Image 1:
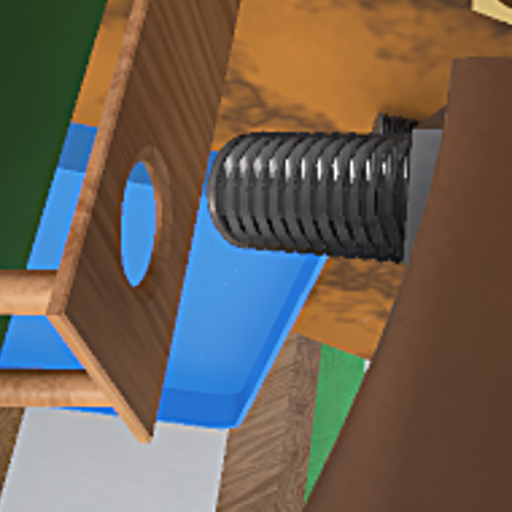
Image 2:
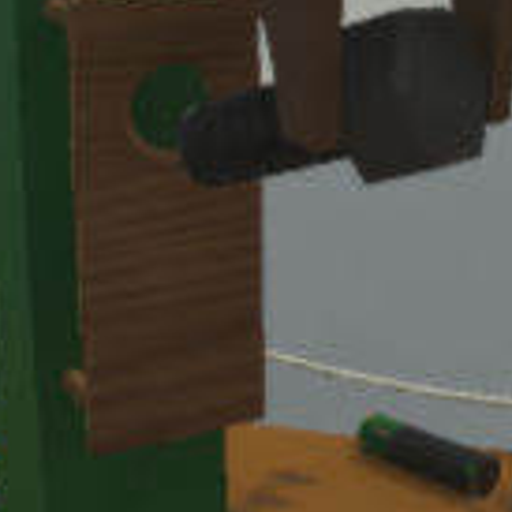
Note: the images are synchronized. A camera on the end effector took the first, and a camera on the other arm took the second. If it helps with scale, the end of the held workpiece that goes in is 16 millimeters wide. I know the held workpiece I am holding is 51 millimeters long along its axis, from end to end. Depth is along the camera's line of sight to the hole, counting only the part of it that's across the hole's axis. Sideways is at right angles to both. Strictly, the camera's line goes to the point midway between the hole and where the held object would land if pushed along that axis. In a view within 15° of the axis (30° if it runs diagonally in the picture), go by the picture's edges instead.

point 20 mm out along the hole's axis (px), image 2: (220, 127)
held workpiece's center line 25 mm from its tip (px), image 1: (395, 197)
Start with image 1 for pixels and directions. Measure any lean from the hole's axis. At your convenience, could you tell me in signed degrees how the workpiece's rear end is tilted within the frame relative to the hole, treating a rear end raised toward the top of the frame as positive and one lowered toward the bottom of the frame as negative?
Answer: -2°
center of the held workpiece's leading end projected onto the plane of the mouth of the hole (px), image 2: (177, 134)
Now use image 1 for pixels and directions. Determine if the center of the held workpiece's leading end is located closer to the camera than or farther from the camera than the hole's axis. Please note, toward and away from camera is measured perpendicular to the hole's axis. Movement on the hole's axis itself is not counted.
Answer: farther
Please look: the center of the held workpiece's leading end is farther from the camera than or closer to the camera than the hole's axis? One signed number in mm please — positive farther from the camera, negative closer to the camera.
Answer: 2.3
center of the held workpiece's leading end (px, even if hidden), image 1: (247, 189)
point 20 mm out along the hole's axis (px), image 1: (299, 224)
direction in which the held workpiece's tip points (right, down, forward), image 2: [-0.74, 0.26, 0.62]
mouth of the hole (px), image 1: (148, 223)
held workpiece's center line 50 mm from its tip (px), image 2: (444, 84)
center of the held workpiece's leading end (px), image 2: (205, 147)
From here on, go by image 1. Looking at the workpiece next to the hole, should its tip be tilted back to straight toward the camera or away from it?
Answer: Its tip should be tilted back toward the camera.
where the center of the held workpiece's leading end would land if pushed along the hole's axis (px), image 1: (155, 189)
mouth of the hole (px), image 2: (174, 107)
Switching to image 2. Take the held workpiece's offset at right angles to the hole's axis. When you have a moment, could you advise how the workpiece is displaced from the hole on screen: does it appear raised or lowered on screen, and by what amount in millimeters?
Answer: Lowered, 4.3 mm
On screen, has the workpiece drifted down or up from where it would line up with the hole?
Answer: Down
